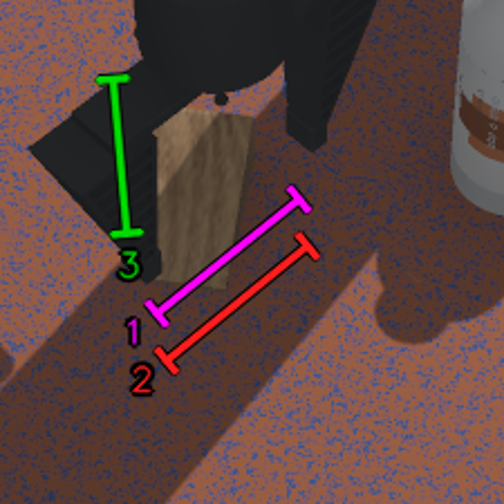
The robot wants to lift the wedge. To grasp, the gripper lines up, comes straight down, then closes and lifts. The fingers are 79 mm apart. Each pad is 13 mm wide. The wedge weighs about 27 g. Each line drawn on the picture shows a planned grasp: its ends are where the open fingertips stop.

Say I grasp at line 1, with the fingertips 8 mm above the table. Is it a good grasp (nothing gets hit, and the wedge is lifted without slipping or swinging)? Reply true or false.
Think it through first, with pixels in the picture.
Open fingertips: (156, 313) and (299, 199)
Way in: clear.
The fingers overlap it by 4 mm from their tips.
They meet a corner or a slope.
That's too steep for friction to hold.
Answer: false
